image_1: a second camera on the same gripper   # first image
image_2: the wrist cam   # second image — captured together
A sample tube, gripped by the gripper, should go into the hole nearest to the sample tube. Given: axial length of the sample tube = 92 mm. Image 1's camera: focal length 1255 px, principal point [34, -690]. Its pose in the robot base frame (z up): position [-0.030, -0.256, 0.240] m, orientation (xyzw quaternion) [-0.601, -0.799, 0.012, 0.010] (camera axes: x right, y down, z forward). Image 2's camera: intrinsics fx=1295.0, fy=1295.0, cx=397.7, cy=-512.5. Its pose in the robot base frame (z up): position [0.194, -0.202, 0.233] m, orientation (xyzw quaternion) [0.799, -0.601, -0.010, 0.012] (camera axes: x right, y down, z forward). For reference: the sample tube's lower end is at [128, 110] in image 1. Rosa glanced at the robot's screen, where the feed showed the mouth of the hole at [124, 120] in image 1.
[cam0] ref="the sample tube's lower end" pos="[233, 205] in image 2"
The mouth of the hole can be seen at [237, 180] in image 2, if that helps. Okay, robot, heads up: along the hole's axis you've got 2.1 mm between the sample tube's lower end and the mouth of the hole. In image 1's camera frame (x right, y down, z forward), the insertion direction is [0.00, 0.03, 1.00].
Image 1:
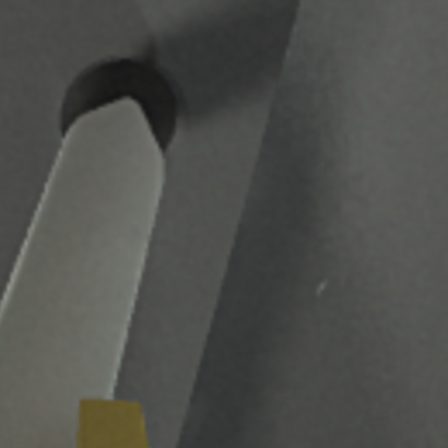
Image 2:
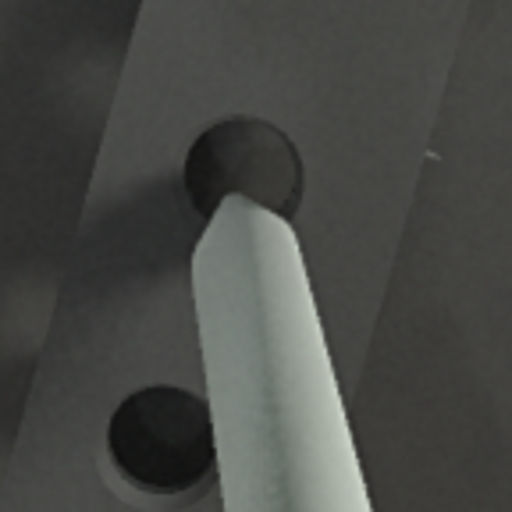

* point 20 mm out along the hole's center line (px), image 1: [135, 208]
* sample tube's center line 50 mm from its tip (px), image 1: [53, 354]
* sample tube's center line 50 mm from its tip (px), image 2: [288, 470]
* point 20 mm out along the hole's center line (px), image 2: [219, 263]
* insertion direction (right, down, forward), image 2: [0.00, -0.03, 1.00]
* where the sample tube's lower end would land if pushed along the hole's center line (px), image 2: [235, 197]
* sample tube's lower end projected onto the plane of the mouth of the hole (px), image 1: [127, 102]
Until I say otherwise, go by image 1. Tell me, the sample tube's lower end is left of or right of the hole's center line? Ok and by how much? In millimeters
right, 1 mm
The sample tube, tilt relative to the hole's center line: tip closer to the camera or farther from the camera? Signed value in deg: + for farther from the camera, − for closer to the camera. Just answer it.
3
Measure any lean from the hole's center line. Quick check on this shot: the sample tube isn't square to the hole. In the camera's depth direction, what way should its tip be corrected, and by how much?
Toward the camera, 3°
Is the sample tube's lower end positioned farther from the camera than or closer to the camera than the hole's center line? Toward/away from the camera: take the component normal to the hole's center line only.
closer
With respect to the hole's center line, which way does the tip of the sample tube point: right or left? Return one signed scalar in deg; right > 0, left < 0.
14
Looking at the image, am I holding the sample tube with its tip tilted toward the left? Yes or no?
No
